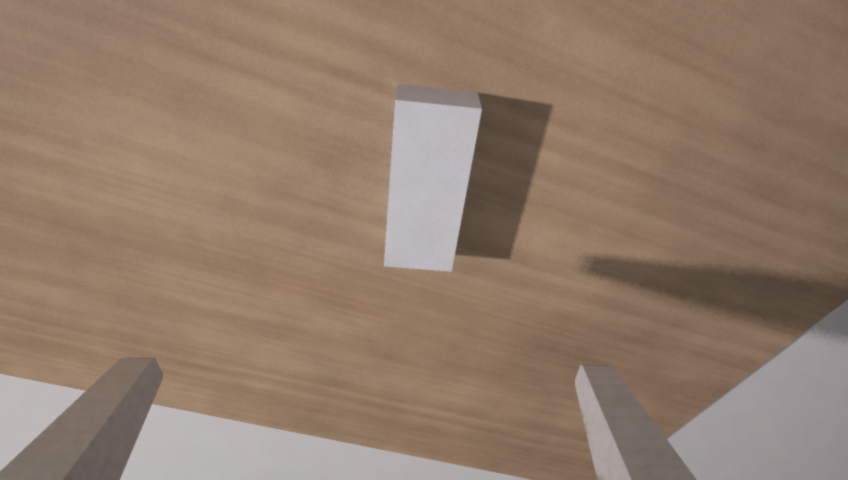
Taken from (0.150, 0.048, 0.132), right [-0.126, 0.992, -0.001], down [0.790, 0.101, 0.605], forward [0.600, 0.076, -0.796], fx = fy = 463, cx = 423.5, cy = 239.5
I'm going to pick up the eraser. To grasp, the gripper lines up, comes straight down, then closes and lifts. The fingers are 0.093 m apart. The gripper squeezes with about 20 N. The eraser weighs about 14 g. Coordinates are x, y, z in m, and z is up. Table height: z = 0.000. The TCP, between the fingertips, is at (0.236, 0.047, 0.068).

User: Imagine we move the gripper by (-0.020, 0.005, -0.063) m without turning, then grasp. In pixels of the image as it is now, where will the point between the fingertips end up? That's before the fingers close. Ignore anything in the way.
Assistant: (407, 158)

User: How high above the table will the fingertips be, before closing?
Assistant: 0.004 m

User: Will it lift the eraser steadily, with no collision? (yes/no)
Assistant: yes
